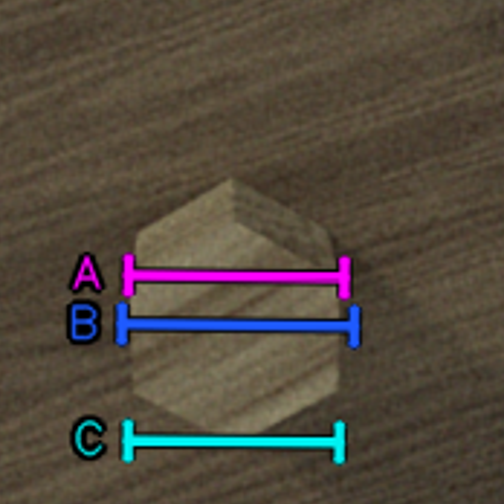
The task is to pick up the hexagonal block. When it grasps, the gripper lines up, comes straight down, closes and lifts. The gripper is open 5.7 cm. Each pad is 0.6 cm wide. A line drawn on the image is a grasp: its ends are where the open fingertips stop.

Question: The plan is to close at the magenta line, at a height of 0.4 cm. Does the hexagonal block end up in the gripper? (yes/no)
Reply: yes
